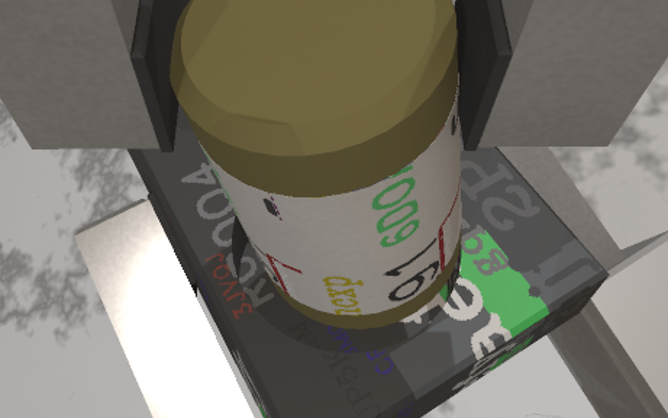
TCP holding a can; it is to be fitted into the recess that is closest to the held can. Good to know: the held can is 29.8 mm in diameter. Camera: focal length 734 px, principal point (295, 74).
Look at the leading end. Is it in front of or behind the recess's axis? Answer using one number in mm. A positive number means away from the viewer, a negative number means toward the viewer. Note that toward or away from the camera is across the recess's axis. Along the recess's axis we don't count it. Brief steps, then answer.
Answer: Leading end at (360, 234), recess at (345, 236)
Gap along the axis ≈ 3.6 mm
Pushed straight in, it lands at (358, 245)
Its miss has a component of 7.3 px toward the viewer
Scale that way ≈ 5.97 px/mm
Offset = 7.3 / 5.97 = 1.2 mm
Answer: -1.2

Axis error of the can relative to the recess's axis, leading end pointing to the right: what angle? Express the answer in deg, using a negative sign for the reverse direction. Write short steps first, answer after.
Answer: Leading end at (360, 234)
30 mm back along its center line: (331, 121)
If it were straight, that would be at (373, 120)
The difference has a component of 42.6 px to the left
At about 8.46 px/mm, that's 42.6 / 8.46 = 5.0 mm
Its rear end leans asin(5.0 / 30) = 10° that way, so its leading end points to the right
Answer: +10
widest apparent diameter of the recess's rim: 230 px
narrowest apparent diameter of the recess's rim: 210 px
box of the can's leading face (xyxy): [276, 161, 447, 319]
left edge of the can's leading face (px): (277, 230)
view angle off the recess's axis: 26°
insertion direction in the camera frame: [0.01, 0.62, 0.78]
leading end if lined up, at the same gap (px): (346, 225)
